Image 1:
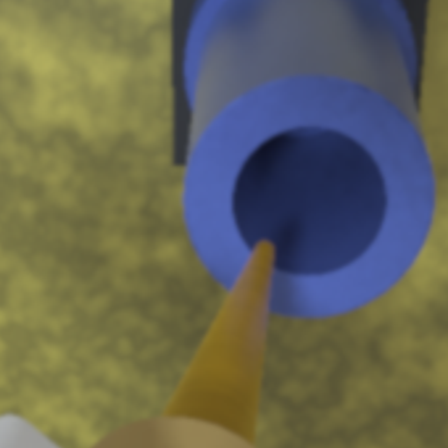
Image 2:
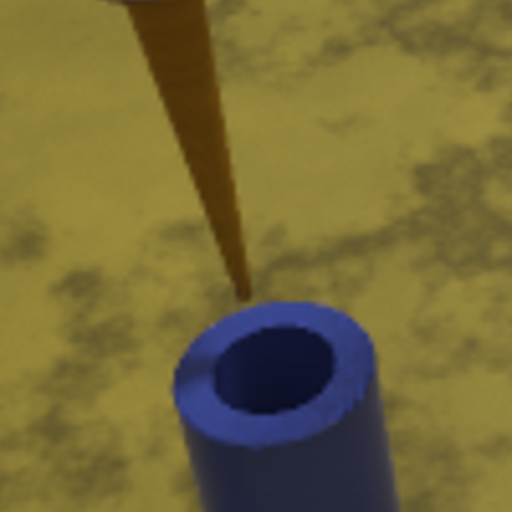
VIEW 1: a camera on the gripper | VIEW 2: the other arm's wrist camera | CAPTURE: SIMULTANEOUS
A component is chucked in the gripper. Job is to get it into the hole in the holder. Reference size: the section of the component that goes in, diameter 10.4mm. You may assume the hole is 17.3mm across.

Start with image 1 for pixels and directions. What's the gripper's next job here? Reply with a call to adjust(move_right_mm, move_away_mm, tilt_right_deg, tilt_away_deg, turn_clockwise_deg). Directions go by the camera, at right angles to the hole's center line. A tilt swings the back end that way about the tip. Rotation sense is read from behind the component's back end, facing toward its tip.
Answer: adjust(5.0, -1.4, 8, -2, 0)
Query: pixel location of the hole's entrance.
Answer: (309, 203)
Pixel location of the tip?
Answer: (264, 250)
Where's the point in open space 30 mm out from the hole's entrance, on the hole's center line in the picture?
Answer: (317, 316)
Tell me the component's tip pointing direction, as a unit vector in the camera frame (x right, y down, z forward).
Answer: [0.13, -0.59, 0.80]
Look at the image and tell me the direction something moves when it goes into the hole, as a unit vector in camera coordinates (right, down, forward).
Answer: [0.00, -0.56, 0.83]
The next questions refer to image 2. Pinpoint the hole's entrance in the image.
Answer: (274, 369)
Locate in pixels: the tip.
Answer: (245, 297)
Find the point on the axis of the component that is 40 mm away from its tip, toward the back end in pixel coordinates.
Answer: (176, 41)
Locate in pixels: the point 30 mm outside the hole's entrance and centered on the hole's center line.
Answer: (239, 200)
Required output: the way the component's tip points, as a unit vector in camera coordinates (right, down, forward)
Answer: [0.14, 0.87, 0.47]
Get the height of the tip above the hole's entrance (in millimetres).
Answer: 10 mm
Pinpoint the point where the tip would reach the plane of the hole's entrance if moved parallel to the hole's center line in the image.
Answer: (256, 348)
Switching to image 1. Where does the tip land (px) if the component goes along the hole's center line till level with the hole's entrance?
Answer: (264, 217)
